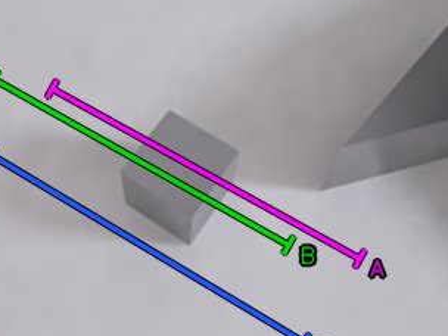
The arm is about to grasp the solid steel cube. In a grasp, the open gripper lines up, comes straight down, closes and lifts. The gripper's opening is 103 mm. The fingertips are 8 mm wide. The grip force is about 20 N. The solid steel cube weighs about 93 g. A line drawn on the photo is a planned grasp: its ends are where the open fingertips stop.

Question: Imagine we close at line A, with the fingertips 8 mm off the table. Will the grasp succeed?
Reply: Yes.
